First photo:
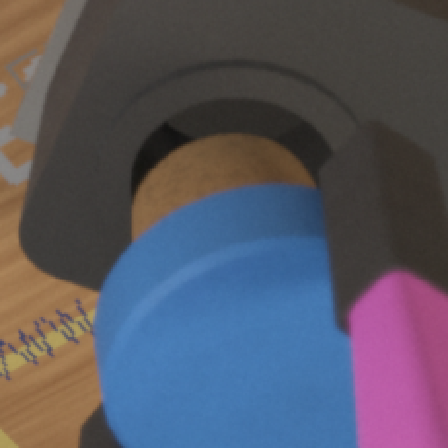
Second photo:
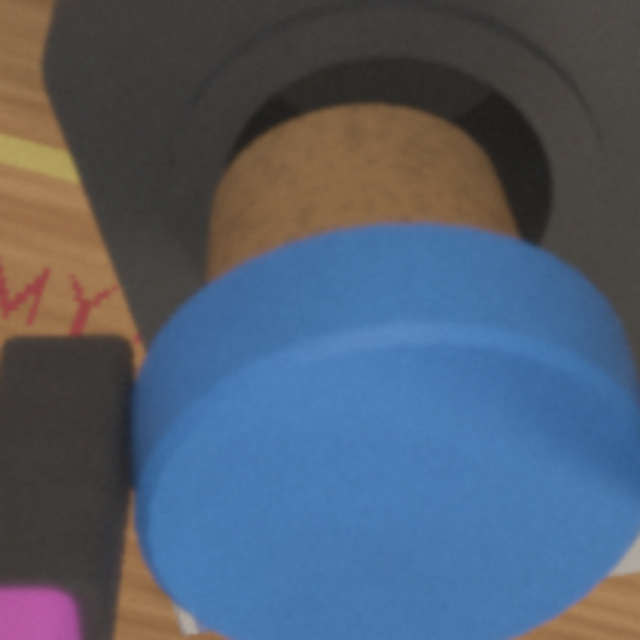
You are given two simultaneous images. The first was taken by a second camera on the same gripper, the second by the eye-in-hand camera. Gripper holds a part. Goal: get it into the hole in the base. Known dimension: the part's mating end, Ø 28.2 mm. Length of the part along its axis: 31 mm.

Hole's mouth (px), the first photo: (235, 187)
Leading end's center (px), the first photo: (223, 211)
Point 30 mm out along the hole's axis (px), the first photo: (237, 340)
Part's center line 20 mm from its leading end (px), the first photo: (252, 311)
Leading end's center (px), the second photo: (356, 213)
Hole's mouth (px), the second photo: (387, 196)
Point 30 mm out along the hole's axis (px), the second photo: (393, 434)
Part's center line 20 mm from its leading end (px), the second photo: (382, 395)
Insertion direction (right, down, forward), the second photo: [0.01, -0.45, 0.89]
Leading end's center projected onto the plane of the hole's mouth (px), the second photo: (356, 196)
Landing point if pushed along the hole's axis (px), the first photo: (223, 200)

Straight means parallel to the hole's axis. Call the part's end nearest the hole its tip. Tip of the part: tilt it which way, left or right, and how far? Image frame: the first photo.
10° to the right

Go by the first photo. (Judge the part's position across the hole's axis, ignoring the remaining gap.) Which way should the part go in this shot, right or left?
It should go right.

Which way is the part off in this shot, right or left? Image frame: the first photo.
It's off to the left.

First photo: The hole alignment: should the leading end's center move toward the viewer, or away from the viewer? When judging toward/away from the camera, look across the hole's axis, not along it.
Toward

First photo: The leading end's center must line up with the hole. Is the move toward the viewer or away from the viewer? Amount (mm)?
2.2 mm toward
